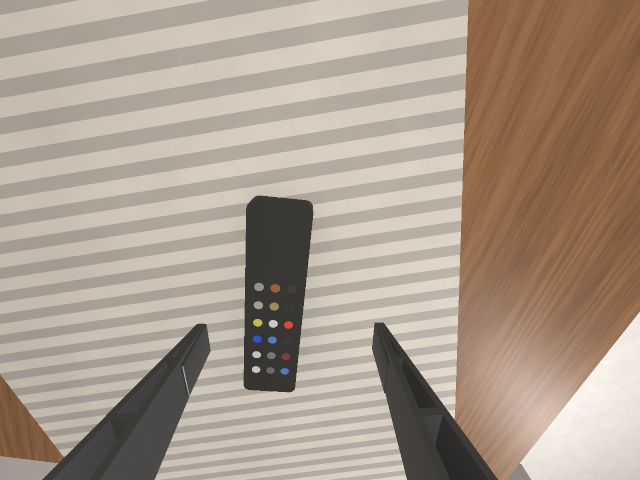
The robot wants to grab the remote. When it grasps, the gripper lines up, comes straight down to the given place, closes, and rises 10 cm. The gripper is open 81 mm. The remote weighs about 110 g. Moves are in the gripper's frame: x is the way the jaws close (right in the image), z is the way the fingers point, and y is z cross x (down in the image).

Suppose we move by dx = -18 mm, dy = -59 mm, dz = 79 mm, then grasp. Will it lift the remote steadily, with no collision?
No.

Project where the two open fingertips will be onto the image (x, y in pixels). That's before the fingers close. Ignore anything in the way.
[210, 186] and [330, 187]

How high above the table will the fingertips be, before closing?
7 mm
